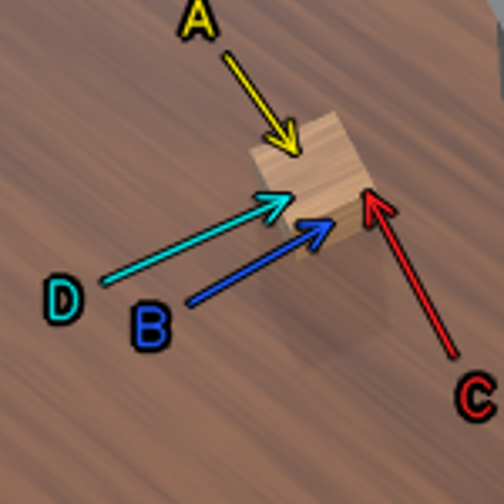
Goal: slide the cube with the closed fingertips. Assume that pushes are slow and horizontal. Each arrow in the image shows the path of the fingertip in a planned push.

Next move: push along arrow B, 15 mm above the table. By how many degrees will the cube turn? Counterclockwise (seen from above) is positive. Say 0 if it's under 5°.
26
